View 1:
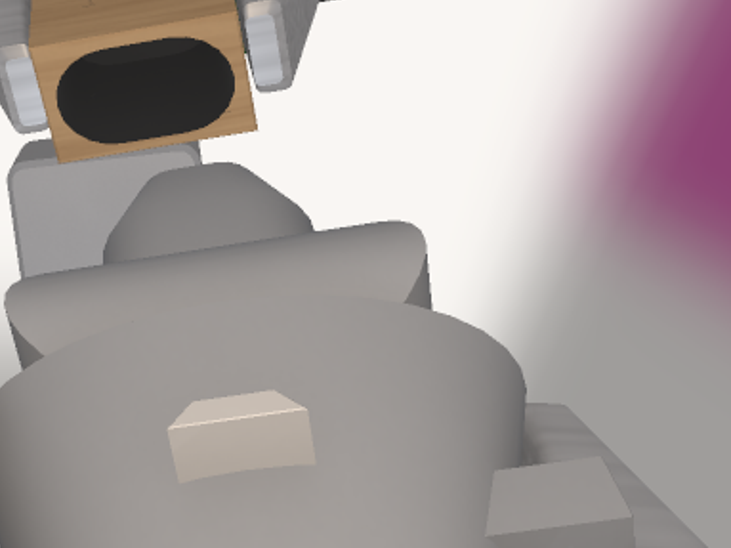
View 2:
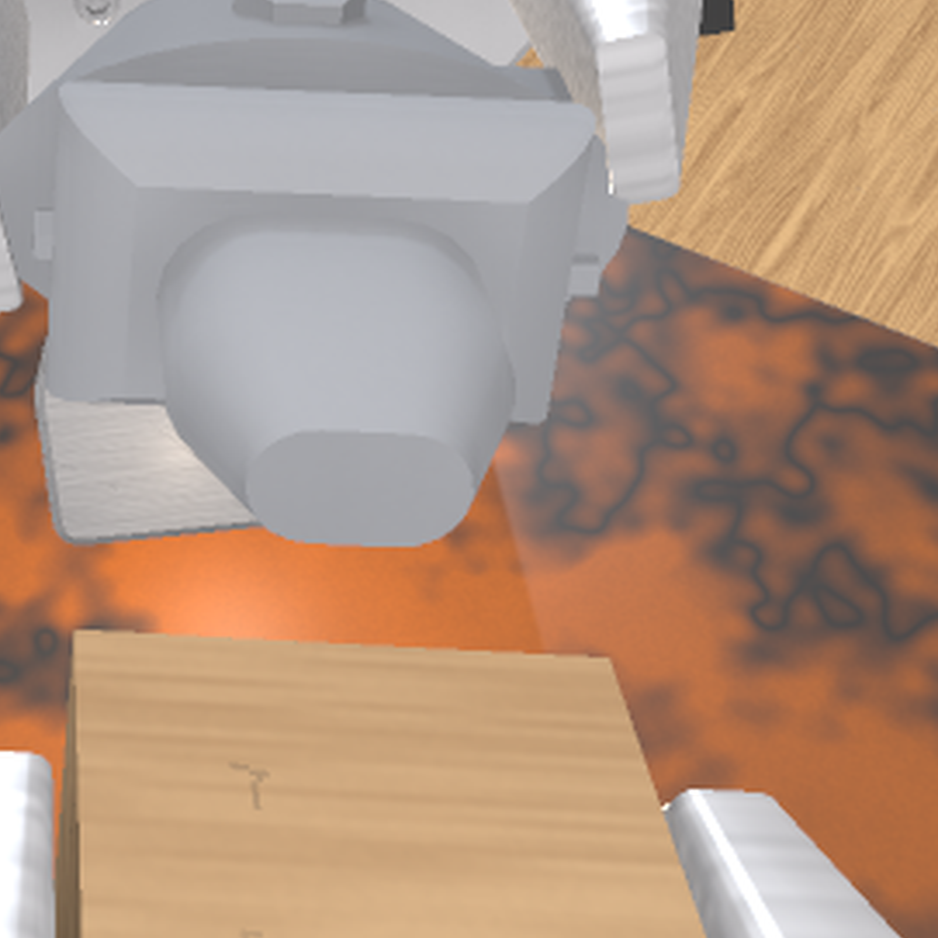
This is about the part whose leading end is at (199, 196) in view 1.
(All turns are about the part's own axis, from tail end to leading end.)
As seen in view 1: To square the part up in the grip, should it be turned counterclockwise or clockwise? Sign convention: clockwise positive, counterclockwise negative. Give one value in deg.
14
